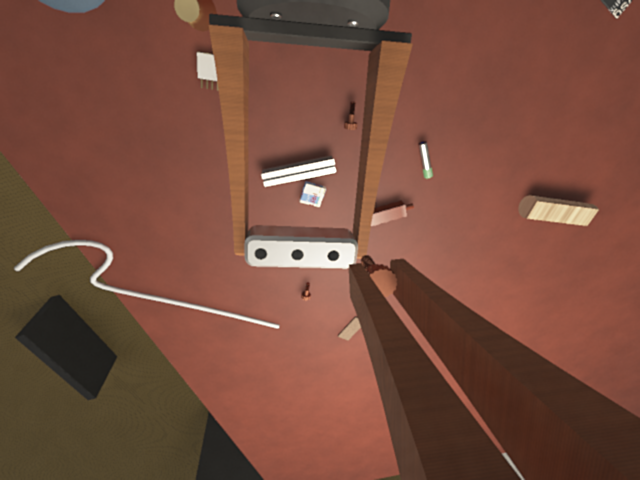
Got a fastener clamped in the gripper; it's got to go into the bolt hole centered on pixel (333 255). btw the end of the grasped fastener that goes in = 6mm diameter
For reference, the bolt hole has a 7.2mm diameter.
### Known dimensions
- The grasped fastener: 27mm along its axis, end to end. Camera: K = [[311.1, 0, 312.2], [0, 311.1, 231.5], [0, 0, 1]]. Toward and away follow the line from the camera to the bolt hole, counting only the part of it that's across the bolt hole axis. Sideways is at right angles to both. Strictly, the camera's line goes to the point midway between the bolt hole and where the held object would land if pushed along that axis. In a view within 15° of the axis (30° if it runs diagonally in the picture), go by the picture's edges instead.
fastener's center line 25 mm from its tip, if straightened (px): (379, 284)
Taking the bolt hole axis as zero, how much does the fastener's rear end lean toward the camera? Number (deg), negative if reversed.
3
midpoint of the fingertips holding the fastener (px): (375, 276)
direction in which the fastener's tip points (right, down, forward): [-0.09, -0.31, 0.95]
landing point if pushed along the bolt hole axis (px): (360, 248)
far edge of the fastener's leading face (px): (367, 264)
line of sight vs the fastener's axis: 27°
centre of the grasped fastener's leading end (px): (366, 259)
